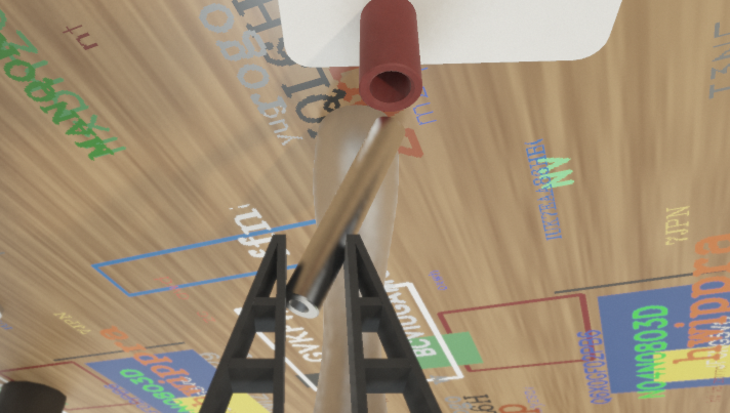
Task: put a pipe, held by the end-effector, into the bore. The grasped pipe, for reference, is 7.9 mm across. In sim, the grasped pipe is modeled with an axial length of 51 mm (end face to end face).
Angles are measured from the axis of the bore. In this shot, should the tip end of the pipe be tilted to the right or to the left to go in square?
It should be tilted to the left.
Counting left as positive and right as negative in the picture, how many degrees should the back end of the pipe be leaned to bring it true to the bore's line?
-20°
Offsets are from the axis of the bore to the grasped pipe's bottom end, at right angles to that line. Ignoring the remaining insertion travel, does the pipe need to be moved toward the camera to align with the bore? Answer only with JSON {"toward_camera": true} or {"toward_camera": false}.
{"toward_camera": true}
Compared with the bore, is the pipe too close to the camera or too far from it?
Too far
